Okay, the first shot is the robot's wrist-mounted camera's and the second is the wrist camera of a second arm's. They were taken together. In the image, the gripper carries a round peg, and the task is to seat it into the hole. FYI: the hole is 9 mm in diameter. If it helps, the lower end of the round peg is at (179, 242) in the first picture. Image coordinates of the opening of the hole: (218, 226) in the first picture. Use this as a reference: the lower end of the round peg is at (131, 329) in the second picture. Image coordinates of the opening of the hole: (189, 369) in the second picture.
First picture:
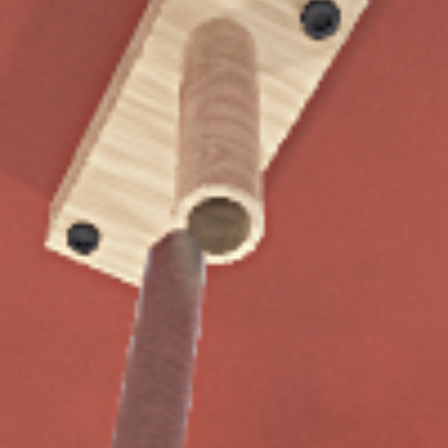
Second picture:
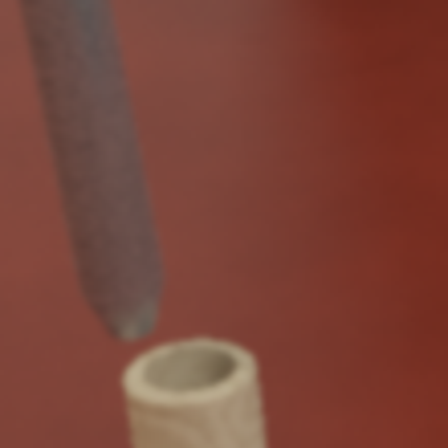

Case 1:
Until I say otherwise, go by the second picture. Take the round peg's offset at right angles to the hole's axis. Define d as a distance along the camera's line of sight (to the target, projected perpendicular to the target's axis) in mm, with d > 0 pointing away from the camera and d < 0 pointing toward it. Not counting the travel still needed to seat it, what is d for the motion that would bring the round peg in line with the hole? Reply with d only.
-1.7
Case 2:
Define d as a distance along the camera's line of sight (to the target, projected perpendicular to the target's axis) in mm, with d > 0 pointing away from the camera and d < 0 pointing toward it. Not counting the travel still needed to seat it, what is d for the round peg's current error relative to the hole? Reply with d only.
1.7
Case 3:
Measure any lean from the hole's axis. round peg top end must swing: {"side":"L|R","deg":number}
{"side":"R","deg":3}
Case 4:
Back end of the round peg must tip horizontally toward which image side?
Right
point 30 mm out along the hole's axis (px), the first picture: (217, 367)
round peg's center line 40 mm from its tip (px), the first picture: (147, 446)
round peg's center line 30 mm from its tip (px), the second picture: (70, 28)
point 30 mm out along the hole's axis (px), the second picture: (151, 71)
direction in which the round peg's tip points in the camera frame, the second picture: [0.12, 0.88, 0.46]
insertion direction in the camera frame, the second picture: [0.06, 0.88, 0.47]
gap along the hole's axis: 4.0 mm
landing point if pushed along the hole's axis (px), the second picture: (137, 367)
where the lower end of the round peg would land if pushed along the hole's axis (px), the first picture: (180, 226)
